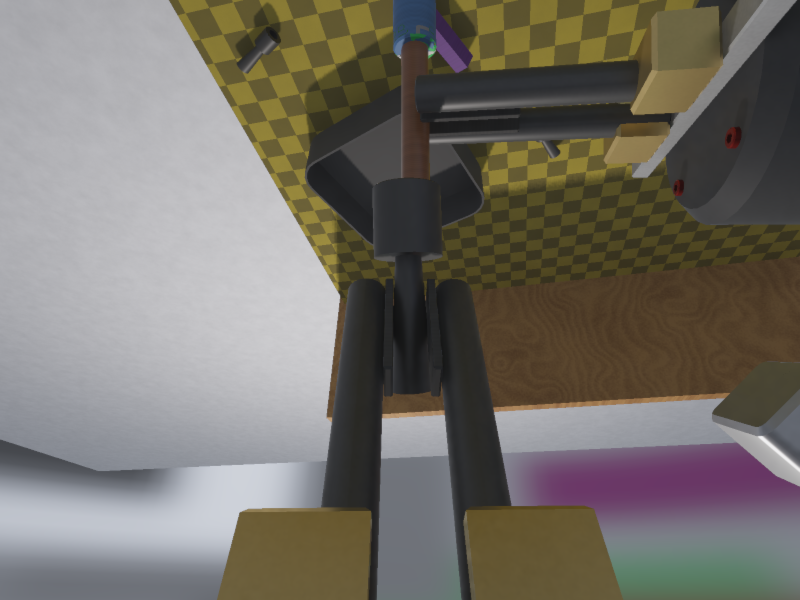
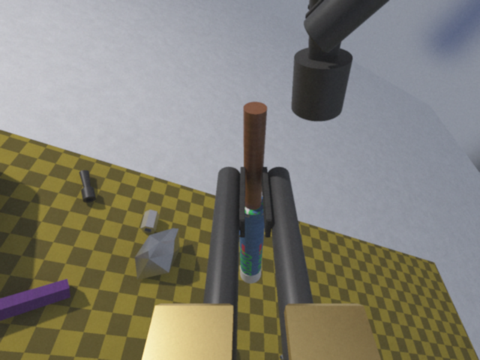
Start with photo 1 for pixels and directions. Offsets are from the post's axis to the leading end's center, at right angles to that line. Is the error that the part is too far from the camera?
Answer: No
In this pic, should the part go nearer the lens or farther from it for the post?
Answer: Farther
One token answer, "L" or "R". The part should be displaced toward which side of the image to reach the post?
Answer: R
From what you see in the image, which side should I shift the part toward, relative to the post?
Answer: The right
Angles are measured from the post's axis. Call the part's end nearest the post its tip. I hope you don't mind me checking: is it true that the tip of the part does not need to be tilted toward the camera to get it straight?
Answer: Yes
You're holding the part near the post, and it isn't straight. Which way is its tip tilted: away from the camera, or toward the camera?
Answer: toward
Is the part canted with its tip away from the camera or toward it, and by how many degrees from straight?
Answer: Tip toward the camera, 4°
